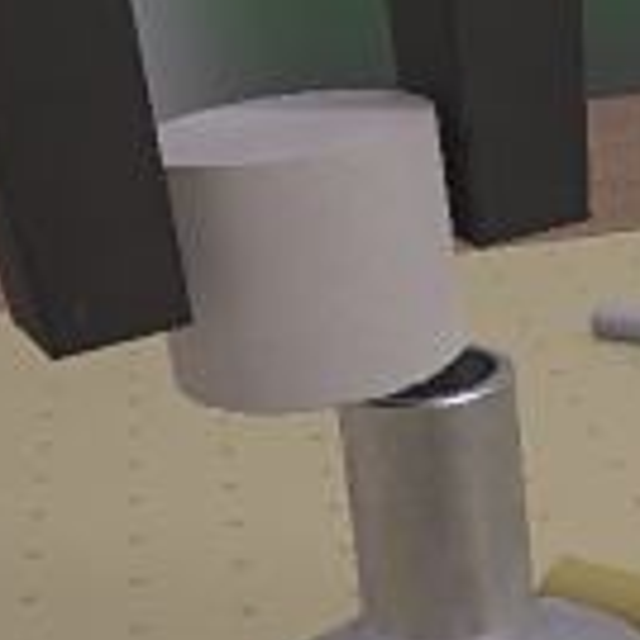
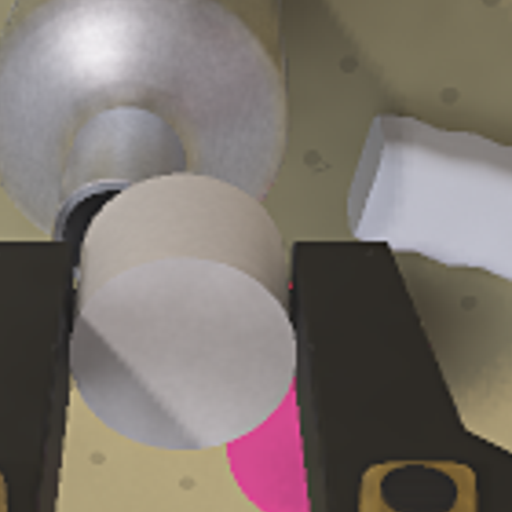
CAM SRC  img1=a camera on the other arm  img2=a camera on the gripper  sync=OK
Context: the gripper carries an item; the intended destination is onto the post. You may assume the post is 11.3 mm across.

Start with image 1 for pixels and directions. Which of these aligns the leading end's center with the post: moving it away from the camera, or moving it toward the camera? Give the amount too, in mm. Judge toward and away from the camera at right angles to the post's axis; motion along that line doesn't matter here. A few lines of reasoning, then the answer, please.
Image 1: leading end at [322, 360], post at [424, 371]
Image 2: leading end at [182, 264], post at [115, 237]
Let g be the gap along the axis, d the offset away from image 1's camera, and s the offset to the right in image 1
s ≈ -6.2 mm
In image 1 it looks 1.3 mm out along the axis: 0.94 g + 0.34 d + 0.01 s = 1.3
In image 2 it looks 1.3 mm out along the axis: 0.46 g + 0.86 d - 0.19 s = 1.3
Solving: g = 1.7 mm, d = -0.8 mm
So: 0.8 mm away
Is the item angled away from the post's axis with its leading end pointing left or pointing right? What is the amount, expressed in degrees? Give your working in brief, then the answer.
Leading end at [322, 360]
10 mm back along its center line: [296, 204]
If it were straight, that would be at [302, 203]
The difference has a component of 6.6 px left
At about 17.03 px/mm, that's 6.6 / 17.03 = 0.4 mm
Its tail end leans asin(0.4 / 10) = 2° that way, so its leading end points right
So: 2° right
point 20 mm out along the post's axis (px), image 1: [391, 56]
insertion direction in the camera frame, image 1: [0.06, 0.93, 0.35]
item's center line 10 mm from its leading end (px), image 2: [182, 324]
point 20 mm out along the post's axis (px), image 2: [95, 358]
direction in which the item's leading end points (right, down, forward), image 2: [0.00, -0.46, 0.89]
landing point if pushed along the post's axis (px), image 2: [183, 255]
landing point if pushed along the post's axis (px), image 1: [325, 386]
